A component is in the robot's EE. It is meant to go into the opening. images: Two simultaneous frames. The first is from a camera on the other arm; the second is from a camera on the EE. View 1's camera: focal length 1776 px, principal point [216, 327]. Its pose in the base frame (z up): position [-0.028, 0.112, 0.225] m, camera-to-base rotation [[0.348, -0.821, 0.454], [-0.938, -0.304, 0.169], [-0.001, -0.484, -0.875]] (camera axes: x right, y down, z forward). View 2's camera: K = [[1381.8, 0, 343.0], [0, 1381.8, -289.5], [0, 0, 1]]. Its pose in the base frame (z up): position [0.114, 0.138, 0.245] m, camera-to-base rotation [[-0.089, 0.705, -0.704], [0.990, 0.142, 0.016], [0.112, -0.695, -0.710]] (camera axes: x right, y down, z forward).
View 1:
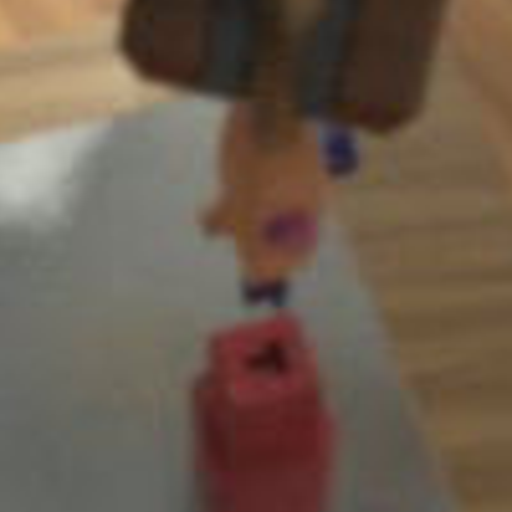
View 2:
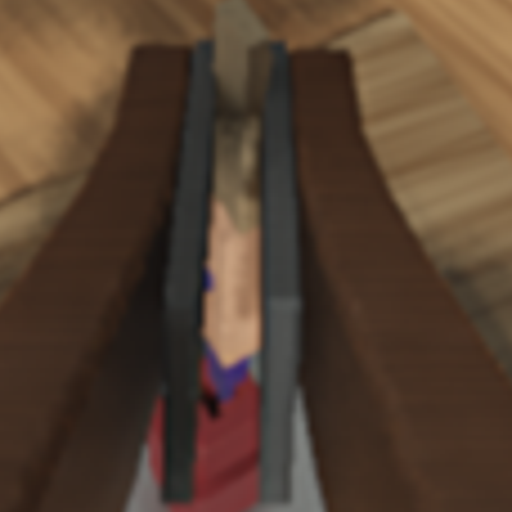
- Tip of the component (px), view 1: [261, 297]
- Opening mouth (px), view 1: [265, 360]
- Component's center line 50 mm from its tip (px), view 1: [284, 32]
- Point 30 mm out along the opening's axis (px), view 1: [273, 200]
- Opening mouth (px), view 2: [218, 395]
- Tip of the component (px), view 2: [230, 381]
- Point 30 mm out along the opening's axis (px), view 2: [232, 300]
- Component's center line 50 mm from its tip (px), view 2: [239, 132]
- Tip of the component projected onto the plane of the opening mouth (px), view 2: [226, 409]
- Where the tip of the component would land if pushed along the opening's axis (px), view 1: [259, 344]

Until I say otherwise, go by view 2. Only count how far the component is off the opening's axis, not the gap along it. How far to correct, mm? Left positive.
1 mm

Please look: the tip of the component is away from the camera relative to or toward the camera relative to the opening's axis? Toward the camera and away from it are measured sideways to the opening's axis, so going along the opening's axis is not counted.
Toward

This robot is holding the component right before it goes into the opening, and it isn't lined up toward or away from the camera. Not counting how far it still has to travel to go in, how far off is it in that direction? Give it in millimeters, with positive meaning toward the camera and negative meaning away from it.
+1 mm

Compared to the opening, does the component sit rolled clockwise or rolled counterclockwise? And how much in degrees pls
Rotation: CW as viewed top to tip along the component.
Unclear from this view: somewhere between 23° clockwise and 9° counterclockwise. I'd look again from closer, or from another side.

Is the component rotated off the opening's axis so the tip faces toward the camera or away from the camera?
Toward

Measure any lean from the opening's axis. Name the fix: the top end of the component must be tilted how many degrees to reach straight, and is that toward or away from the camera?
7 degrees toward the camera
